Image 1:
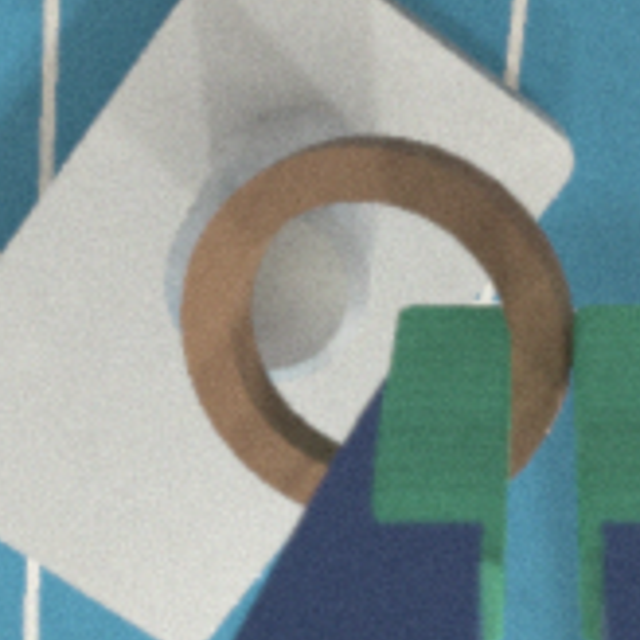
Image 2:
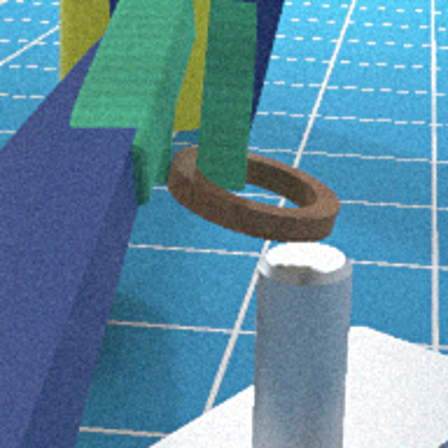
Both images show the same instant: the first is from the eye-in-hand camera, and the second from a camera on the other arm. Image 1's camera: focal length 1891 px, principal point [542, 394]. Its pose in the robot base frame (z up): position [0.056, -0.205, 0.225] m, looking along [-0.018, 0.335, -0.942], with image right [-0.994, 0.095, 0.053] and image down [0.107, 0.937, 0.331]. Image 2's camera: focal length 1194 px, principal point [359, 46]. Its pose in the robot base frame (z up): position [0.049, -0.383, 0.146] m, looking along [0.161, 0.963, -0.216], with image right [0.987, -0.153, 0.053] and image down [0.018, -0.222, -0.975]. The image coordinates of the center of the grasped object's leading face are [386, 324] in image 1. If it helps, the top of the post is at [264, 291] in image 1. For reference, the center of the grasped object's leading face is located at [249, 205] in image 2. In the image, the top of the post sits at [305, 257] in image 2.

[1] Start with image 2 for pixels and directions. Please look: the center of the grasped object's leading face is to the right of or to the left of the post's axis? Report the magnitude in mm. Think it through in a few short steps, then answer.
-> Leading end at [249, 205], post at [305, 257]
Gap along the axis ≈ 10.9 mm
Pushed straight on, it lands at [248, 256]
Its miss has a component of 57.7 px left
Scale that way ≈ 4.92 px/mm
Offset = 57.7 / 4.92 = 11.7 mm
So: 11.7 mm left
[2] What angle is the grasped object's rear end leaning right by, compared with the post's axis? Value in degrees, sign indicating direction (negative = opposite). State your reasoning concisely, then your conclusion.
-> Leading end at [249, 205]
10 mm back along its center line: [264, 159]
If it were straight, that would be at [251, 157]
The difference has a component of 12.9 px right
At about 5.02 px/mm, that's 12.9 / 5.02 = 2.6 mm
Its rear end leans asin(2.6 / 10) = 15° that way, so its leading end points left
So: 15
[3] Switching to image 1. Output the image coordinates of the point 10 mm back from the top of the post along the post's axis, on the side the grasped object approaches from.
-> [255, 323]
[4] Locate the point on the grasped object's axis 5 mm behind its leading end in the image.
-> [370, 342]
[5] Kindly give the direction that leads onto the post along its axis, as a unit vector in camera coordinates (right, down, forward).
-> [-0.05, -0.33, 0.94]
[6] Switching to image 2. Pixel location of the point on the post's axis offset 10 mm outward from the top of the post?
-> [308, 211]
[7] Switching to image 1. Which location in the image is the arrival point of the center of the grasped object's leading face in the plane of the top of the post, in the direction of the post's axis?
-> [389, 290]
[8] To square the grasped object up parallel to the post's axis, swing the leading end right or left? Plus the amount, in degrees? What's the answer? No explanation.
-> 14 deg left
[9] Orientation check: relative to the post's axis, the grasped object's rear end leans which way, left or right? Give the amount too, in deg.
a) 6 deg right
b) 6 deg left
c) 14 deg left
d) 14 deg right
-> c
